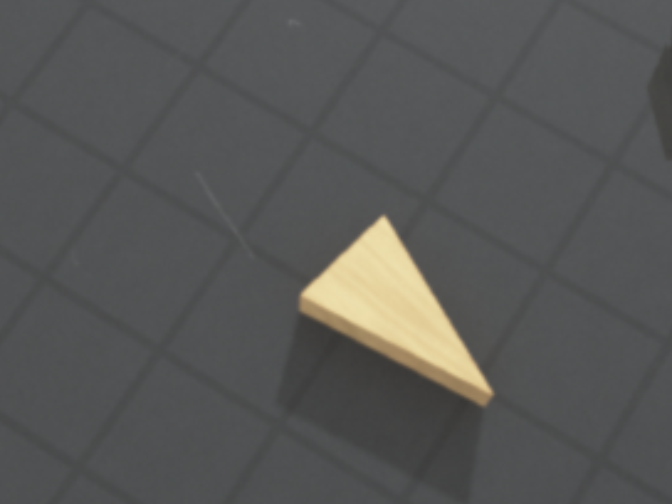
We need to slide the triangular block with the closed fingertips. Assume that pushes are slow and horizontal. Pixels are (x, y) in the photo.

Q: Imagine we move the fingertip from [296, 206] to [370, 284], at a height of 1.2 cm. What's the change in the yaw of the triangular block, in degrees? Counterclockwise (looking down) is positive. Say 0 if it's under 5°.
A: 0
